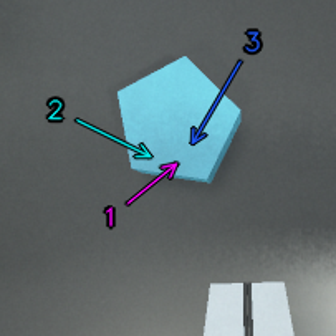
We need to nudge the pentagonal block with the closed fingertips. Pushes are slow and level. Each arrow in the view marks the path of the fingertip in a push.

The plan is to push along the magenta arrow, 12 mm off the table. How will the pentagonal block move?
It slides, and turns counterclockwise by about 10° (seen from above).
